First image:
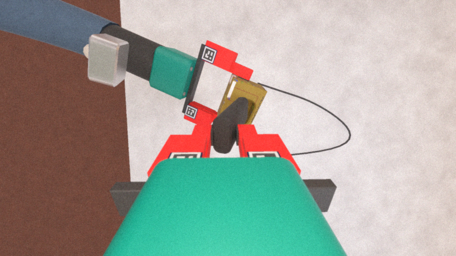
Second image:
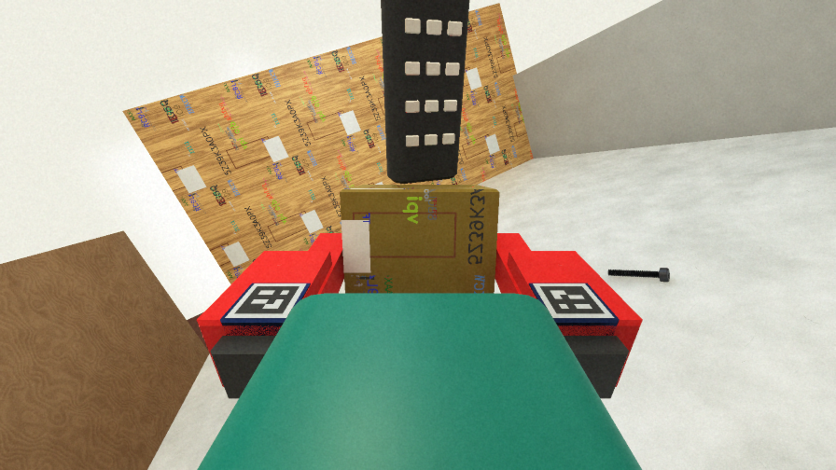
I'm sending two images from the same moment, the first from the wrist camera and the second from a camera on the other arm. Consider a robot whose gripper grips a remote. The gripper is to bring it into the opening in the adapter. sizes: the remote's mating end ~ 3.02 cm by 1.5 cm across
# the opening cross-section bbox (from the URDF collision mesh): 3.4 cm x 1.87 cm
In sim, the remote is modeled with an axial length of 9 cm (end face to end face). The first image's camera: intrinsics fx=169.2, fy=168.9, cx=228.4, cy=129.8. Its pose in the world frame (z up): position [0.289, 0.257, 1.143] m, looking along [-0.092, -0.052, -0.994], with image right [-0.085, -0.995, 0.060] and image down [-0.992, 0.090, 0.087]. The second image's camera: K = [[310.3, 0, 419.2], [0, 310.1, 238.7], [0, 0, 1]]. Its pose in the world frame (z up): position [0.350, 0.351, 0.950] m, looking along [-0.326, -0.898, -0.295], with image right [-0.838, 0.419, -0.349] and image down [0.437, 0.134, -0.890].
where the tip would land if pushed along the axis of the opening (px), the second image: [422, 186]
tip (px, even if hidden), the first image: [241, 109]
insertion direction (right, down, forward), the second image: [0.00, 0.98, 0.21]

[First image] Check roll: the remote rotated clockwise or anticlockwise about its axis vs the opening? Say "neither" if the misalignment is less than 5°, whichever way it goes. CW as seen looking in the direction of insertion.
anticlockwise

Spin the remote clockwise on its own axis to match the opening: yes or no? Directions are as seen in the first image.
yes

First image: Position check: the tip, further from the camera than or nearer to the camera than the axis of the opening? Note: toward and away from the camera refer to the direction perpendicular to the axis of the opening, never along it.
nearer
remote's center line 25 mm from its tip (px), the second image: [423, 115]
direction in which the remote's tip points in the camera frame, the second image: [-0.01, 0.88, 0.48]

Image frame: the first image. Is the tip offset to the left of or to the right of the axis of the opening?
left

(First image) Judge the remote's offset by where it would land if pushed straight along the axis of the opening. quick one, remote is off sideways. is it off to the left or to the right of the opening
to the left

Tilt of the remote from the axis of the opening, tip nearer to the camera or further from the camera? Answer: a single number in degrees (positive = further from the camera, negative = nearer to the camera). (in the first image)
+10

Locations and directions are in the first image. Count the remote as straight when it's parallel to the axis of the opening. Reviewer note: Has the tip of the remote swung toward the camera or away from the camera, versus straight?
The tip has swung 10° away from the camera.
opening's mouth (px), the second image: [432, 185]
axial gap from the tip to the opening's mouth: 4 mm
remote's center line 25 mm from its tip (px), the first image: [238, 114]
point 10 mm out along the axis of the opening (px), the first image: [245, 115]
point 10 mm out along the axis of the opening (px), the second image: [433, 163]
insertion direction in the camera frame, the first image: [-0.03, -0.44, 0.90]
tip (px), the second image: [422, 177]
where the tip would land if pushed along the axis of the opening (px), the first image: [241, 108]
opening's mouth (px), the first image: [244, 112]
